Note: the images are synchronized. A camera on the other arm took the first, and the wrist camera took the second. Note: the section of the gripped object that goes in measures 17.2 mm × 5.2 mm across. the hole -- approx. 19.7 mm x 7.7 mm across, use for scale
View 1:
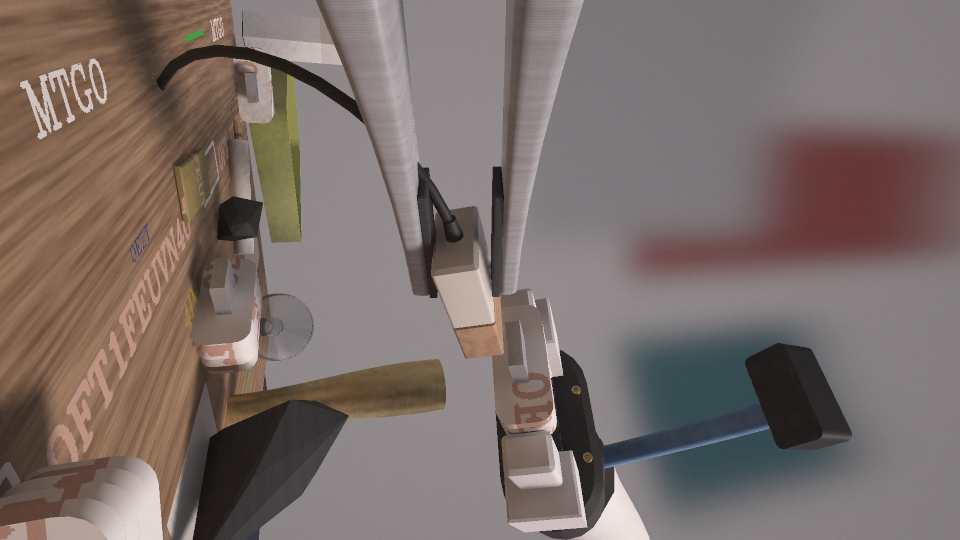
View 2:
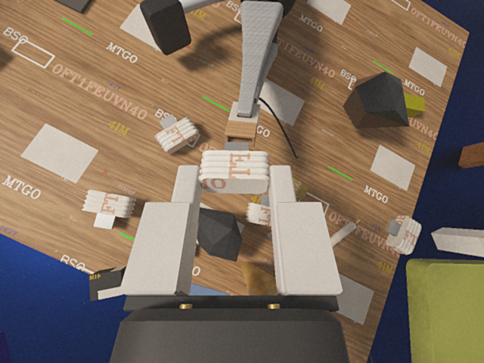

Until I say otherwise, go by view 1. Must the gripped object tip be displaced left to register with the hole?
yes
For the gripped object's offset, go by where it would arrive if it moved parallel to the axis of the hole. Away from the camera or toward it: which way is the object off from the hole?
toward
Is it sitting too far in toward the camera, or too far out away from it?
Too far in toward the camera
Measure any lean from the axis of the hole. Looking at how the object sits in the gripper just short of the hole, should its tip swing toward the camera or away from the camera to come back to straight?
Its tip should swing 7.2° away from the camera.
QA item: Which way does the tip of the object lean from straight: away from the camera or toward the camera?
The tip leans 7.2° toward the camera.
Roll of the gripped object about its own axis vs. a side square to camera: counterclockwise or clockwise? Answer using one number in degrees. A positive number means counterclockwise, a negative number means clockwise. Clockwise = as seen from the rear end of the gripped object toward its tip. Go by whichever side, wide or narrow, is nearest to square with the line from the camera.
10.5
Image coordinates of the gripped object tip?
(514, 342)
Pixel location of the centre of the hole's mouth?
(483, 325)
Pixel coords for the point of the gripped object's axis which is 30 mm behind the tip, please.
(524, 376)
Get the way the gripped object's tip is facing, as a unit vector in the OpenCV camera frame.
[-0.19, -0.56, -0.80]
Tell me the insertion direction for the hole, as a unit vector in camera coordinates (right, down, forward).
[-0.19, -0.66, -0.72]
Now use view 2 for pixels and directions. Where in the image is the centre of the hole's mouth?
(239, 140)
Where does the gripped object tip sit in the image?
(236, 144)
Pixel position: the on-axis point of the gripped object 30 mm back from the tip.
(235, 178)
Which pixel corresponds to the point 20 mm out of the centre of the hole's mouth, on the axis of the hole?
(235, 160)
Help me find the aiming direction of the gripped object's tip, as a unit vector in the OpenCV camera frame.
[0.03, -0.84, 0.54]
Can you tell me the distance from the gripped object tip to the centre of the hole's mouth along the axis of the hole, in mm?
11.7 mm
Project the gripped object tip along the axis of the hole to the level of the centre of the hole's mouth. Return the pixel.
(239, 133)
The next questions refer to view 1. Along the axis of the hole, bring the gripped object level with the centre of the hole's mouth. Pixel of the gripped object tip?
(509, 322)
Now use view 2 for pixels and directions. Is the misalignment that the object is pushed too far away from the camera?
No
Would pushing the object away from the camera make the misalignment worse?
No
